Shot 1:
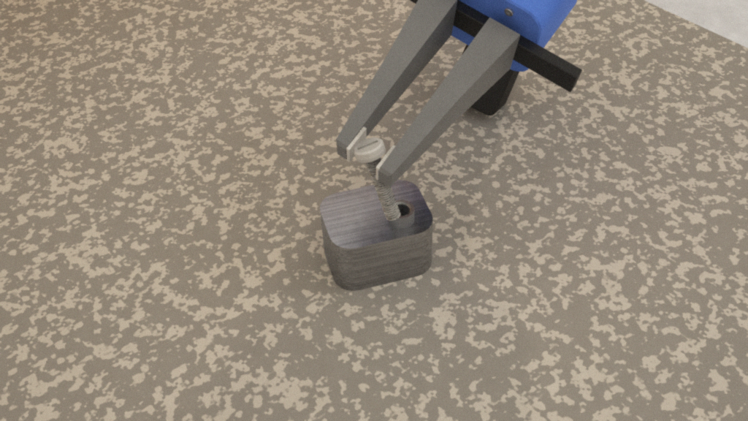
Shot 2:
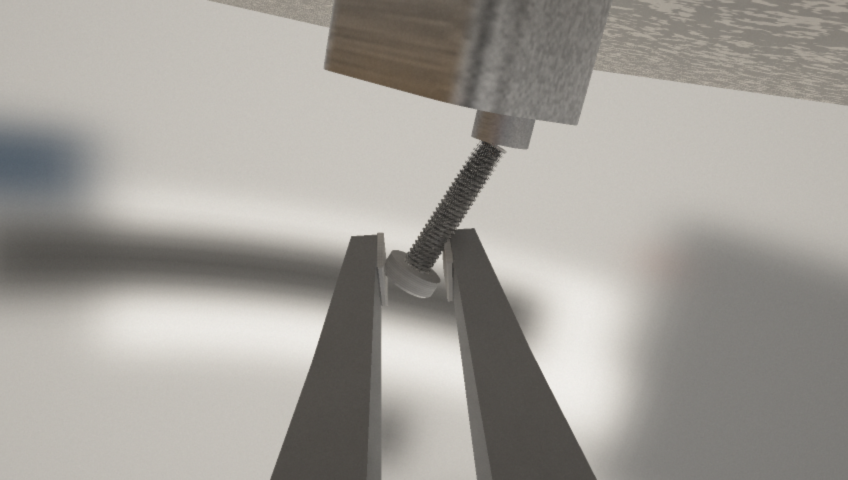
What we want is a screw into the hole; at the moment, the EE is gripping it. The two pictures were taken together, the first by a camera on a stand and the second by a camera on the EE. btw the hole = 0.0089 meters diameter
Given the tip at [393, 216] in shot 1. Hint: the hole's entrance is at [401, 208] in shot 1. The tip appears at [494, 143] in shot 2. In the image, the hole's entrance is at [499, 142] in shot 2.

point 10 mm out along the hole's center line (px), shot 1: [401, 194]
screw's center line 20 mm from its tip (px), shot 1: [381, 184]
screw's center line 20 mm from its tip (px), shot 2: [451, 210]
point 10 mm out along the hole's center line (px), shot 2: [489, 183]
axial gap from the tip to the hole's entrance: 1.4 mm
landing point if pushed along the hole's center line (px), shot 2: [495, 138]
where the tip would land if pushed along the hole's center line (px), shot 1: [393, 218]
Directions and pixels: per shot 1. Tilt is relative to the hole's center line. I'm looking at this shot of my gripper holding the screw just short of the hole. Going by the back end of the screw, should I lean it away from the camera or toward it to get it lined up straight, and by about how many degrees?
Toward the camera, 11.3°
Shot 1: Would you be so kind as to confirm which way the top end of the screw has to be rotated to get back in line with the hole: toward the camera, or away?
Toward
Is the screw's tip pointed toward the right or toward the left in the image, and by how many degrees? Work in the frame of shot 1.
Toward the right, 16.2°
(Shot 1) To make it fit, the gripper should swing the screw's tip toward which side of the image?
Left
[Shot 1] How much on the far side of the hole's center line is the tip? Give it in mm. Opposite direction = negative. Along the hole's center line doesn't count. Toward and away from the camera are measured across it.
-6.8
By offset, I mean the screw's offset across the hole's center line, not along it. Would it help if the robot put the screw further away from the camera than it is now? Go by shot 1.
Yes
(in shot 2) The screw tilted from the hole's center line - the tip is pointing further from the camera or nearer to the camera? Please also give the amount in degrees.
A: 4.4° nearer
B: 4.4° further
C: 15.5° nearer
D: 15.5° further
B
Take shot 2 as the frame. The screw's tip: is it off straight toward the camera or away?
Away, by 4.4°.
